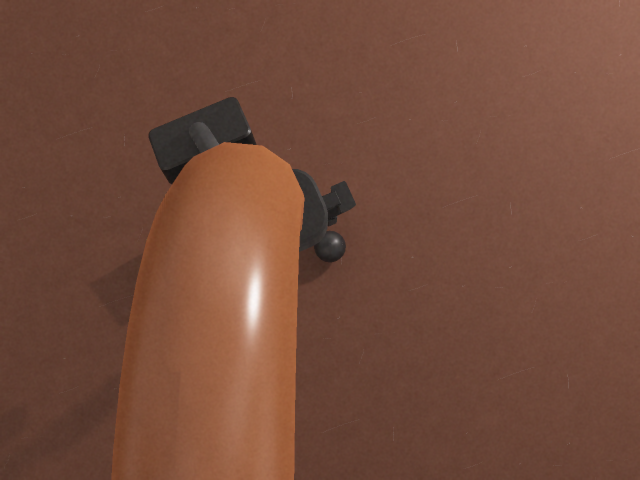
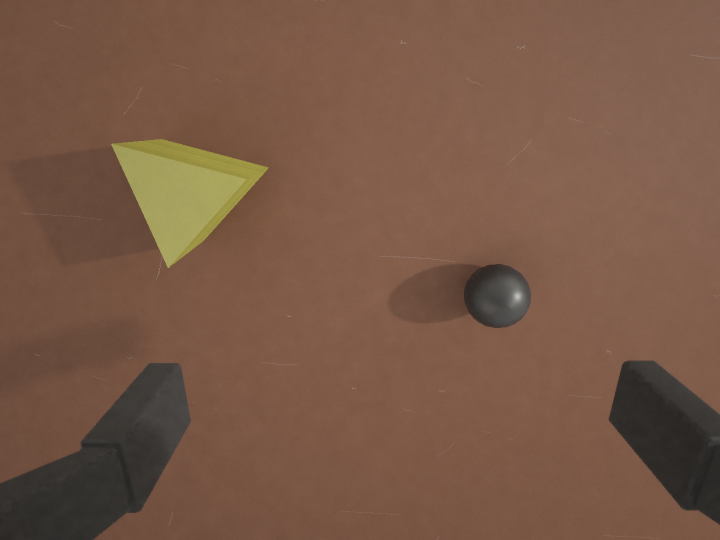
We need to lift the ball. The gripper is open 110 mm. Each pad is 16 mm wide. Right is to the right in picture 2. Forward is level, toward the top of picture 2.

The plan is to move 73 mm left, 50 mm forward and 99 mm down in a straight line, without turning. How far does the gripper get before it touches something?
All the way
